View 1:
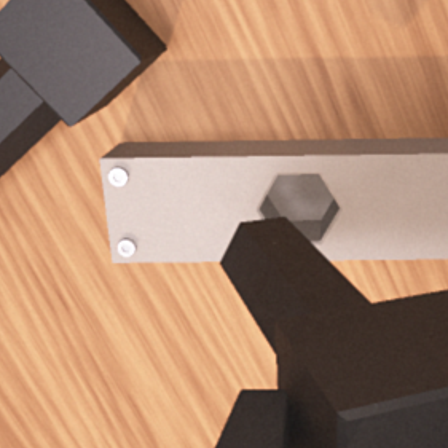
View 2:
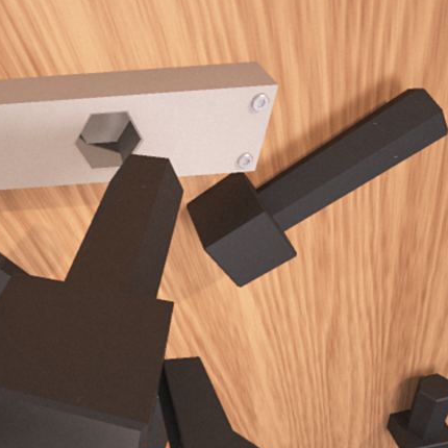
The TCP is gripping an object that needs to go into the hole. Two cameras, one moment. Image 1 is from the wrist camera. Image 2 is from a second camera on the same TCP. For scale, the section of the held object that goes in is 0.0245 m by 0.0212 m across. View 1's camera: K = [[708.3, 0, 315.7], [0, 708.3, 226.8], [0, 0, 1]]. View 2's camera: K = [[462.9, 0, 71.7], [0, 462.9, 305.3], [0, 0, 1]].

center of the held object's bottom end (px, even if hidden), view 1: (262, 255)
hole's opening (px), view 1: (299, 209)
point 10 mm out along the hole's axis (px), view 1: (298, 219)
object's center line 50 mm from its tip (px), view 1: (330, 341)
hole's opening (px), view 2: (108, 142)
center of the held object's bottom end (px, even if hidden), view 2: (147, 183)
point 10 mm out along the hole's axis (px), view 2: (111, 156)
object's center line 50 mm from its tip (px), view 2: (110, 285)
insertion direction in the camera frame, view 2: [-0.07, -0.73, 0.68]
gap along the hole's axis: 32.8 mm
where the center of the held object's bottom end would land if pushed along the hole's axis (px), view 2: (131, 135)
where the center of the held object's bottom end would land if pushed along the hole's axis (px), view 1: (271, 215)

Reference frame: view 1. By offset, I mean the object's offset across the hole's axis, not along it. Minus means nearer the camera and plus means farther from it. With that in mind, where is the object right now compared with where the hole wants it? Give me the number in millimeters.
+3.7 mm

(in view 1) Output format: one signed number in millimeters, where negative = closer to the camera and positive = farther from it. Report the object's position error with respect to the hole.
3.7

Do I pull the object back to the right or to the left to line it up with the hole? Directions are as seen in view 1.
right

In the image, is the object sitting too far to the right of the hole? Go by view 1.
No

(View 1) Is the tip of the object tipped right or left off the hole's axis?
left

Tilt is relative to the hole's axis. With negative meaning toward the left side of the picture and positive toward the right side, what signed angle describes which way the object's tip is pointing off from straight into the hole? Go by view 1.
-21°
